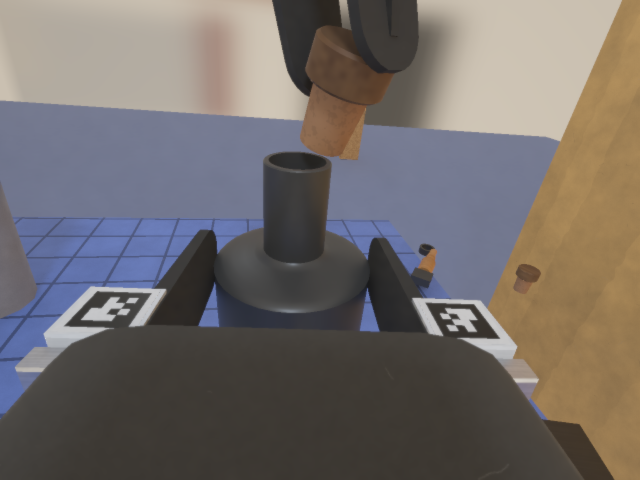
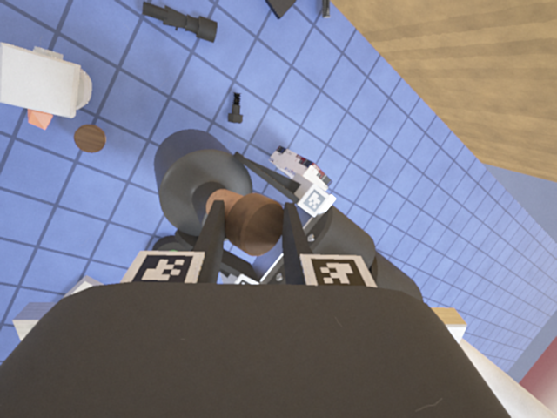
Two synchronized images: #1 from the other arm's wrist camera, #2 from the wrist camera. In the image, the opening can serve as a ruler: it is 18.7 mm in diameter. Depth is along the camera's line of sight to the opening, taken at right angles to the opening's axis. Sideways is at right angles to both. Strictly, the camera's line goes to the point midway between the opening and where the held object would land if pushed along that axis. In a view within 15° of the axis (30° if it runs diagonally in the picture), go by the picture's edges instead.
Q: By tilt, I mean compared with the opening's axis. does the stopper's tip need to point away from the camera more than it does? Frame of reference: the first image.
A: no

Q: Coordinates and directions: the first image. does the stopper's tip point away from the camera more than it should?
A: yes

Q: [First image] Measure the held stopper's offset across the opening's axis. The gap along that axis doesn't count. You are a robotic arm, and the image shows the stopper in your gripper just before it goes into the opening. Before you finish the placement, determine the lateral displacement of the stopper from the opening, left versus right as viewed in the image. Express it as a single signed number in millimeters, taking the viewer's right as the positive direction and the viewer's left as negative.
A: +8 mm

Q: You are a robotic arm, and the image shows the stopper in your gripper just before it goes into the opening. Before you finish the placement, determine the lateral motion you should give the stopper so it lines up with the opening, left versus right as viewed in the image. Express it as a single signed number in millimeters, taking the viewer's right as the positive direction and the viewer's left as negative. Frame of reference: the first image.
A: -8 mm

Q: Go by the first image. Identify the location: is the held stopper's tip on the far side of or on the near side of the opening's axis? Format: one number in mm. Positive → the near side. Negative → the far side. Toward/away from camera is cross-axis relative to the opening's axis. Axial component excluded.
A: -10
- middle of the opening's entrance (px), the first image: (297, 160)
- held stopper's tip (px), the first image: (321, 142)
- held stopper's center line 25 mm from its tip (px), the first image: (349, 70)
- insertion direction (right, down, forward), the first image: [-0.07, 0.87, 0.48]
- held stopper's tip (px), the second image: (220, 204)
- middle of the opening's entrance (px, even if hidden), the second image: (223, 223)
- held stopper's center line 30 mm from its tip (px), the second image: (262, 227)
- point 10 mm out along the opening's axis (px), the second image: (229, 232)
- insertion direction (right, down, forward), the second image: [-0.38, -0.40, 0.83]
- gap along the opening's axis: 4 mm
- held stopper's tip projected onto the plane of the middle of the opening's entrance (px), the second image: (218, 201)
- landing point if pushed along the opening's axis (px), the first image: (321, 153)

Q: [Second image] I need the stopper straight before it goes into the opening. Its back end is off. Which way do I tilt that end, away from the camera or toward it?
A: Toward the camera.

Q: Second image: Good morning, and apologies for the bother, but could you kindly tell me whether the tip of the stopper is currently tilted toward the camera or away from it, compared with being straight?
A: Toward
